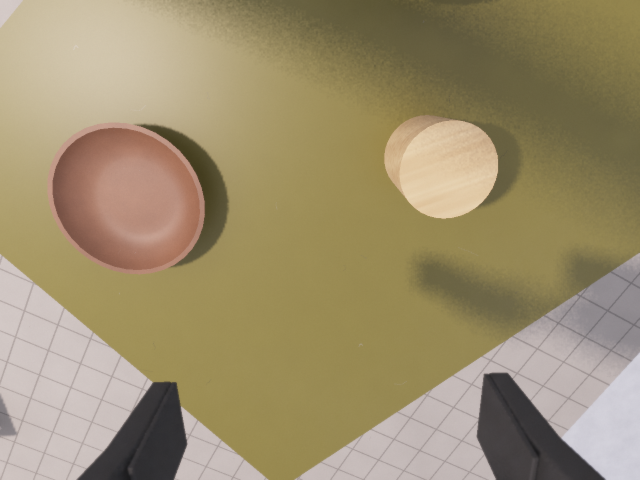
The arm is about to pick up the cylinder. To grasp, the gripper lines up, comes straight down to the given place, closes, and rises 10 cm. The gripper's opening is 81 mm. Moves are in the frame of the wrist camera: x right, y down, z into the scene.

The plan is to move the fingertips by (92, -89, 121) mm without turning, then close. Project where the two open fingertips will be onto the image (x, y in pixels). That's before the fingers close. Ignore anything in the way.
(416, 166) and (560, 161)

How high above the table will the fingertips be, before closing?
32 mm

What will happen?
A finger hits the cylinder on the way in.

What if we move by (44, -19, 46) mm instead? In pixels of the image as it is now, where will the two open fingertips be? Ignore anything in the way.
(336, 314) and (549, 307)

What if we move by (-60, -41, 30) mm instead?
(39, 257) and (272, 250)
